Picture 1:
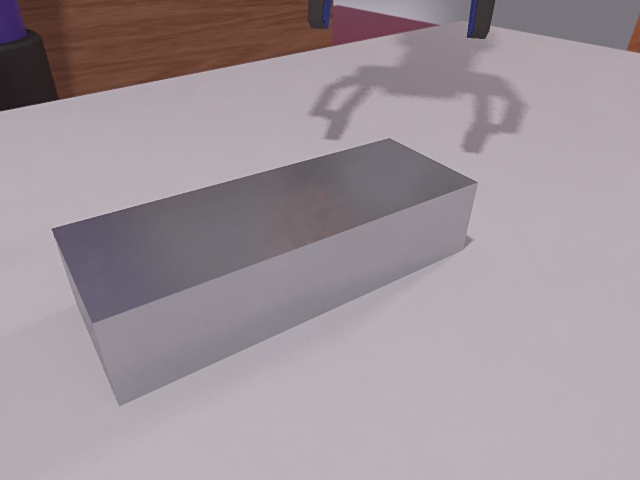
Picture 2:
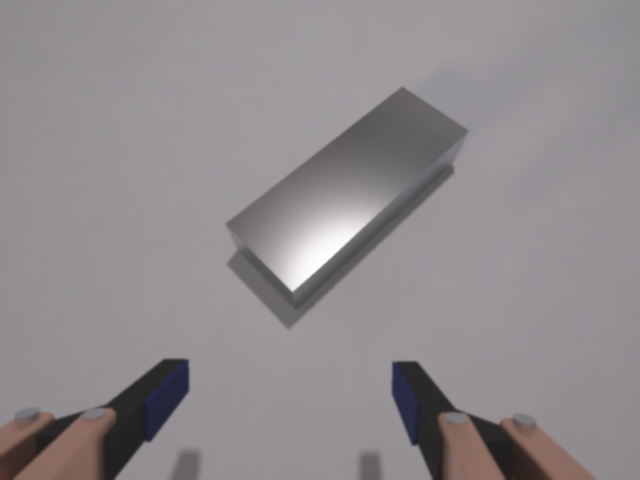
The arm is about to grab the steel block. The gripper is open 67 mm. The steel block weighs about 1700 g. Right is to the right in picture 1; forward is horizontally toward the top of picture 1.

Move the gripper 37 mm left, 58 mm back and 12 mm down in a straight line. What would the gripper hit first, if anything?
Nothing
